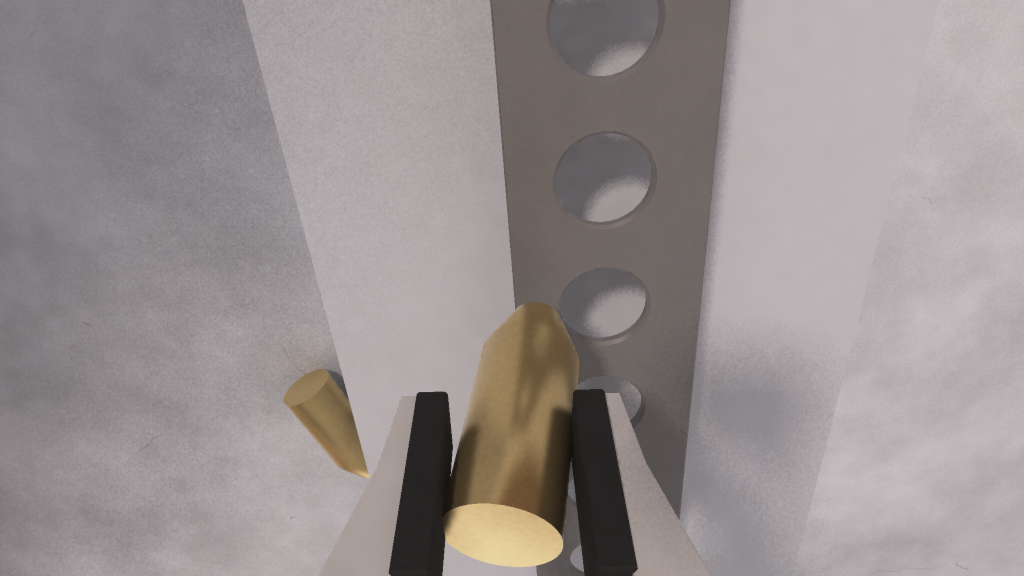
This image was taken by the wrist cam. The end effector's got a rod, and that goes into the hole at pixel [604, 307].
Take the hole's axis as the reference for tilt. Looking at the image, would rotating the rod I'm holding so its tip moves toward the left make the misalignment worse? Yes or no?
No
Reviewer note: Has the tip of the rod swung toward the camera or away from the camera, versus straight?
The tip has swung 9° toward the camera.
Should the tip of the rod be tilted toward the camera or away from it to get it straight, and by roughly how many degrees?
Away from the camera, 9°
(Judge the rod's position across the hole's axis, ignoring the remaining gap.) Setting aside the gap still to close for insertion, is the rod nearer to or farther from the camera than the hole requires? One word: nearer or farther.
nearer
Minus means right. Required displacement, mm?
-16.7 mm
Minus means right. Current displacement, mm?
16.7 mm
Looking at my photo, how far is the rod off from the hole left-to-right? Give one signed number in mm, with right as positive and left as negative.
-16.7 mm
